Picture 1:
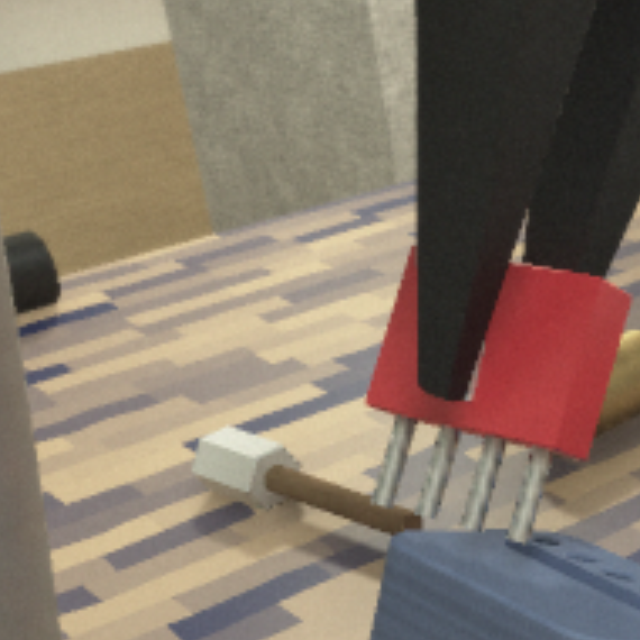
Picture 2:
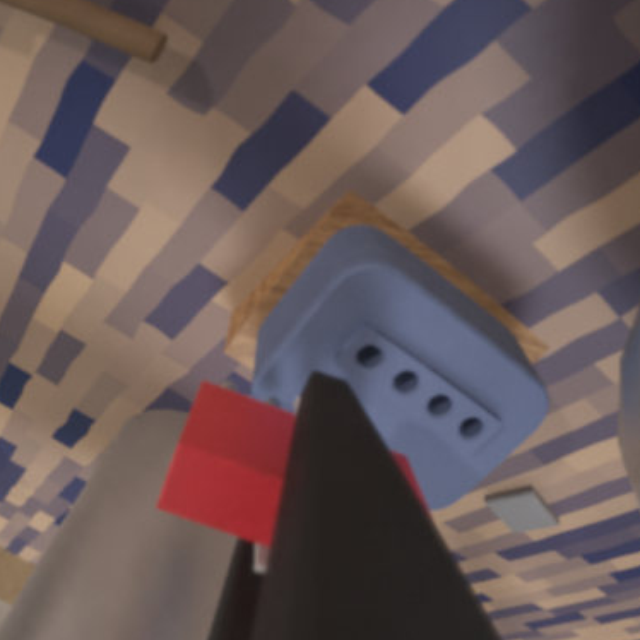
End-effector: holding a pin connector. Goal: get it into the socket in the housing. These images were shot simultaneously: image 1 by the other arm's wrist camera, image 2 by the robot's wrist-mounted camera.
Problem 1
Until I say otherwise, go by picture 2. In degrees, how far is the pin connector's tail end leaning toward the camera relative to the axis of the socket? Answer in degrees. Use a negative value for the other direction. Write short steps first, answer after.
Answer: If it were straight, the pin connector would be seen about 34° from end-on
It's seen about 20° from end-on
Its tail end leans 34 - 20 = 14° toward the camera, so its leading end points away from the camera
Answer: 14
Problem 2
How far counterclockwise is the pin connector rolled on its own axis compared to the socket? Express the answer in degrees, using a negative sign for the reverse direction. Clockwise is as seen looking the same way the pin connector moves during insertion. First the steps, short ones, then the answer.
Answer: Across its leading end, its midline runs from [220, 386] to [365, 440]
Matched to the socket, that would run from [229, 370] to [356, 455]
So it's rolled about 14° counterclockwise
Answer: 14
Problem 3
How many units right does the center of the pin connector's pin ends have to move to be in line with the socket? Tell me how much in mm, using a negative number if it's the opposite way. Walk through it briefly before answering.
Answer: Leading end at [294, 413], socket at [423, 395]
Gap along the axis ≈ 1.4 mm
Pushed straight in, it lands at [294, 409]
Its miss has a component of 130.4 px left
Scale that way ≈ 5.83 px/mm
Offset = 130.4 / 5.83 = 22.4 mm
Answer: 22.4
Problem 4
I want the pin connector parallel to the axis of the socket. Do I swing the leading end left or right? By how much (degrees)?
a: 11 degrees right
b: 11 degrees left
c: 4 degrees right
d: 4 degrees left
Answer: c
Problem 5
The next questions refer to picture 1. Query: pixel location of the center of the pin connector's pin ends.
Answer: [447, 523]
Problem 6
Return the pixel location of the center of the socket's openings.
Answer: [601, 565]
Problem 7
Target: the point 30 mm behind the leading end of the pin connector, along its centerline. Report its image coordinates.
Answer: [506, 321]
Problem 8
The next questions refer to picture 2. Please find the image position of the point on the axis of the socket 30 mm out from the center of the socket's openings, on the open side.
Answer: [457, 514]
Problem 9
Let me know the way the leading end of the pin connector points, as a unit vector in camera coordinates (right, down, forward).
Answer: [0.00, -0.39, 0.92]
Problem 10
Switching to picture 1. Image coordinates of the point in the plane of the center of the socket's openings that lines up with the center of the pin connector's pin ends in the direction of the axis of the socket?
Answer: [445, 532]
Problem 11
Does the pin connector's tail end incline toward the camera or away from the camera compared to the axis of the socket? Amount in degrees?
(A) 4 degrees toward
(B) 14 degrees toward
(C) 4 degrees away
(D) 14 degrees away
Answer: D
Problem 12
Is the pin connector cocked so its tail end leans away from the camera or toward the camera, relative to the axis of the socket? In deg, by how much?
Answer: Away, 14 degrees
